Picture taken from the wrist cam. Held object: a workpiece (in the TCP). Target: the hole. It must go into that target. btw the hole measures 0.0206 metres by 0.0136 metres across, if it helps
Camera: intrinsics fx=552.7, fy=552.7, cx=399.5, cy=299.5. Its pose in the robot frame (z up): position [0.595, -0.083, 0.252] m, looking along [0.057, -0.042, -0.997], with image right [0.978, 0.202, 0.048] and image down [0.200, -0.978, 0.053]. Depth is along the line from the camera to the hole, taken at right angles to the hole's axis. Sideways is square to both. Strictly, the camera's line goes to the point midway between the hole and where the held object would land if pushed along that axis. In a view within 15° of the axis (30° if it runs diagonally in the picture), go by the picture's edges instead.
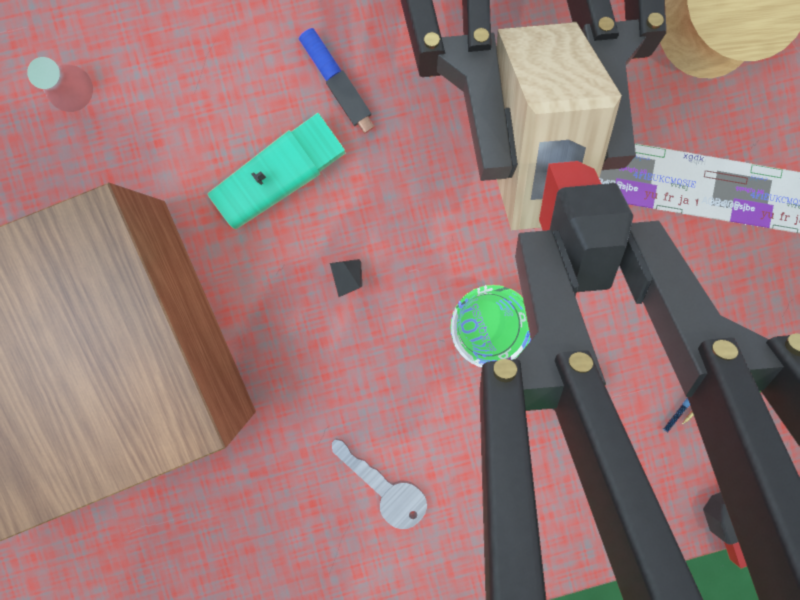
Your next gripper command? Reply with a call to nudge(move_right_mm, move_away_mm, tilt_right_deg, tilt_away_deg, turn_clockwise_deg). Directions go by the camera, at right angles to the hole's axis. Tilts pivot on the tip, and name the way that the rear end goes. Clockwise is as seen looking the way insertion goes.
nudge(0.0, 0.0, 0, 0, 0)
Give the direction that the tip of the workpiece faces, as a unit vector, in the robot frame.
[-0.18, 0.71, -0.69]
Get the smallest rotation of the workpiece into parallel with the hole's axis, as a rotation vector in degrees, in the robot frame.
[0, 0, 0]
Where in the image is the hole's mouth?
(558, 170)
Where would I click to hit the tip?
(566, 190)
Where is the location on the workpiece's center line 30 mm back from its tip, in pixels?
(597, 268)
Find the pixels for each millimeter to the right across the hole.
3.7
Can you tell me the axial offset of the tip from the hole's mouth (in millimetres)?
9 mm
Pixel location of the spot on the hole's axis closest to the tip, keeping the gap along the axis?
(566, 190)
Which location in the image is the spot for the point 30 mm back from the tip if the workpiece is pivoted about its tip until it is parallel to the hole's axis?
(597, 268)
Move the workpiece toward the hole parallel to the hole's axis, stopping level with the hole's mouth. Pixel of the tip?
(558, 170)
